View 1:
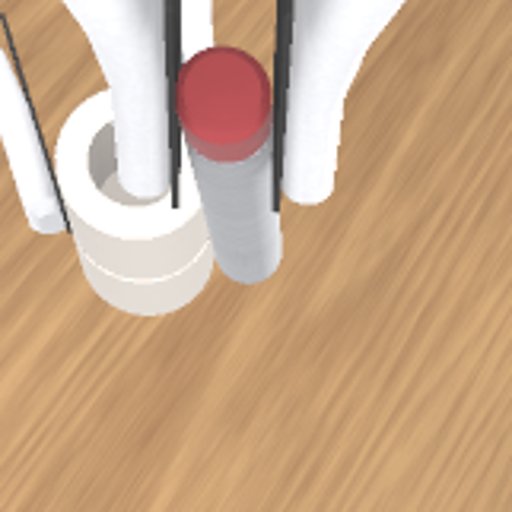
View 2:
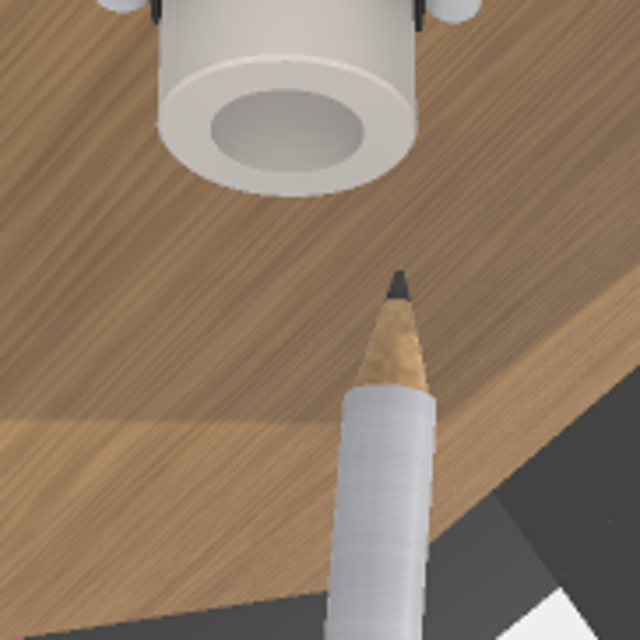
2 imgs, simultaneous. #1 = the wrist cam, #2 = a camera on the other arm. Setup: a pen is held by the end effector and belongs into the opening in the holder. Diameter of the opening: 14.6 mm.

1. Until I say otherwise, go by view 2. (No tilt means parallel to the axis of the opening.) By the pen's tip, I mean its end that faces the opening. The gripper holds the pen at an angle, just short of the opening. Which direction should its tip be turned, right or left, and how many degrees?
Left, 5 degrees
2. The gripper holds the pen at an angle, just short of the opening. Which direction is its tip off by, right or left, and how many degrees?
Right, 5 degrees
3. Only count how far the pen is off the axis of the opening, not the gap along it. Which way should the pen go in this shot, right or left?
It should go left.
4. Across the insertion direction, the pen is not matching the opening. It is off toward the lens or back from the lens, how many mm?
Back from the lens, 22.6 mm.
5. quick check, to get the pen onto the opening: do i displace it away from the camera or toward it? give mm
toward the camera, 22.6 mm
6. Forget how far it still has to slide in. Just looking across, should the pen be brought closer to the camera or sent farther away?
closer
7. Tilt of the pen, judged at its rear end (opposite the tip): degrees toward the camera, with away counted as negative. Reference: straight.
-4°
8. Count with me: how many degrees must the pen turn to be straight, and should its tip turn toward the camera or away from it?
4 degrees, away from the camera.
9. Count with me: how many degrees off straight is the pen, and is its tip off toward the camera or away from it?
4 degrees, toward the camera.
